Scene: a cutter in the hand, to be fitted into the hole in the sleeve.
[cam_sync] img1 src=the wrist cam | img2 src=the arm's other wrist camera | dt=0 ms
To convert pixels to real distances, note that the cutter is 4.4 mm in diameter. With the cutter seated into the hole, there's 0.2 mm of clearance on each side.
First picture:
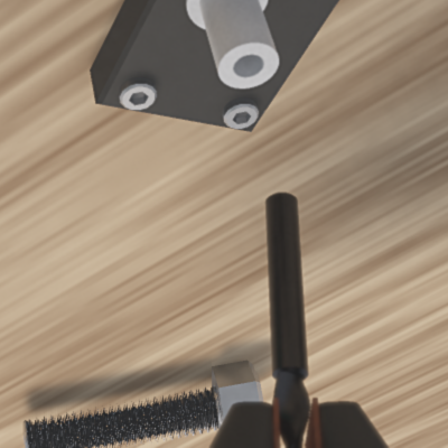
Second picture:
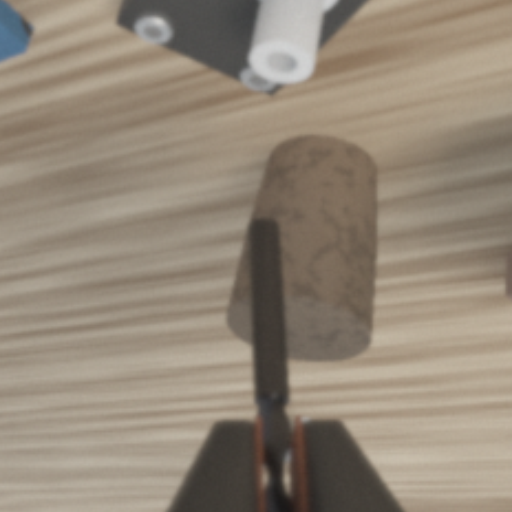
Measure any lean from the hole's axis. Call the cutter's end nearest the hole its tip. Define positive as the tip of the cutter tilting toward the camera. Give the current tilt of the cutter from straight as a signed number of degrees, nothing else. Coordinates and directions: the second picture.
-4
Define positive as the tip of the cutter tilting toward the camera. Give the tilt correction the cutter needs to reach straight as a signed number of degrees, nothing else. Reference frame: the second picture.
4
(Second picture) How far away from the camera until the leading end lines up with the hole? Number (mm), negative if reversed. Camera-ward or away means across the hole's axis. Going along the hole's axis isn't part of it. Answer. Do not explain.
-1.1
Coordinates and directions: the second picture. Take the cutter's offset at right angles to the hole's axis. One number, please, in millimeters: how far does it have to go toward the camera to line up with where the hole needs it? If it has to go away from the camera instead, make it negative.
+1.1 mm
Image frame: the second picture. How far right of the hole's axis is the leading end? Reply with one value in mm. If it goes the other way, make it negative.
1.6
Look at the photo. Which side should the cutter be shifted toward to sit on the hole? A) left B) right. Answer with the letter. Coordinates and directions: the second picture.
A
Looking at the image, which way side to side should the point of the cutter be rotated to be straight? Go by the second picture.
Right
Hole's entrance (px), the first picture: [248, 66]
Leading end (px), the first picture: [281, 199]
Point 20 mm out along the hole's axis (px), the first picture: [279, 165]
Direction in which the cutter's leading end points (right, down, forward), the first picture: [0.00, -0.79, 0.61]
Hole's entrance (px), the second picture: [281, 62]
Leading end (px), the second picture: [263, 224]
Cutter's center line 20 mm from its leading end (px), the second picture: [270, 360]
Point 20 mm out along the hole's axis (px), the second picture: [260, 175]
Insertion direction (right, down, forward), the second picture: [0.19, -0.82, 0.55]
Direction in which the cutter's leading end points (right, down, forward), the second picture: [0.00, -0.79, 0.61]
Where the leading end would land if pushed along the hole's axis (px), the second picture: [291, 69]
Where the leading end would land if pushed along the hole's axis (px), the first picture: [238, 61]
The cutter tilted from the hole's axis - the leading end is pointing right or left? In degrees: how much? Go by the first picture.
12° right
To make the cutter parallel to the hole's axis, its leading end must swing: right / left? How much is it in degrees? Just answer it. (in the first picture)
12° left
